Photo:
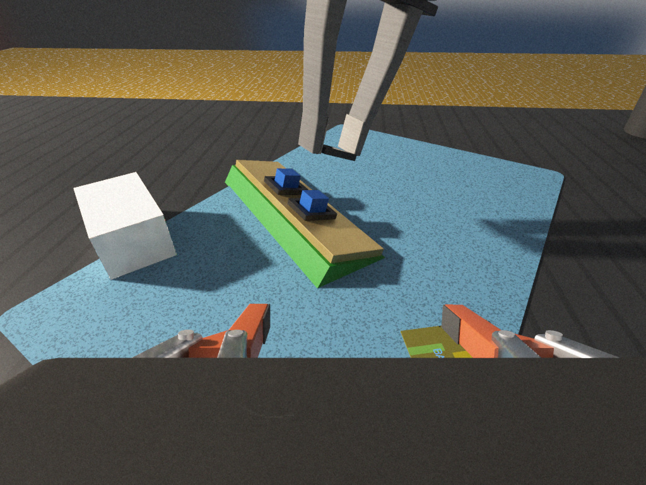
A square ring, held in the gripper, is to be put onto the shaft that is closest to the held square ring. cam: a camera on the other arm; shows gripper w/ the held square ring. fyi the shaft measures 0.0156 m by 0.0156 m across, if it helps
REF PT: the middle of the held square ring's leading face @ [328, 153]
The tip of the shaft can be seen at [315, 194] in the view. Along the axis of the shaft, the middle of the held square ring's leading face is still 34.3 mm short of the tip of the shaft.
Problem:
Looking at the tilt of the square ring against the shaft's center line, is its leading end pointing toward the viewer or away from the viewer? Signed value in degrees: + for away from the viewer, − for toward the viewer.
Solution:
-11
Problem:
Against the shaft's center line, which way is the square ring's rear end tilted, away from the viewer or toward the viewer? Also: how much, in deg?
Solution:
11 degrees away
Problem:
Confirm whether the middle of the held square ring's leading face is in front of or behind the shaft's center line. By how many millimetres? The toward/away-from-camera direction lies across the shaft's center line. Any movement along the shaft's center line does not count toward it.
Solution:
3.4 mm in front
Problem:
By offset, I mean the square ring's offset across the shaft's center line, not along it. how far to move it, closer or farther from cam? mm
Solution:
farther, 3.4 mm
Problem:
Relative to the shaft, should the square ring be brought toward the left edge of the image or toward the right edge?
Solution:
It should be brought toward the left edge.
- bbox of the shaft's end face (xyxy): [302, 190, 329, 198]
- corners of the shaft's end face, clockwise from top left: [302, 190], [318, 190], [329, 198], [312, 198]
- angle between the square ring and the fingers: 11 degrees
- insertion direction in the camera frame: [-0.24, 0.85, 0.47]
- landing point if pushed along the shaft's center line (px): [317, 196]
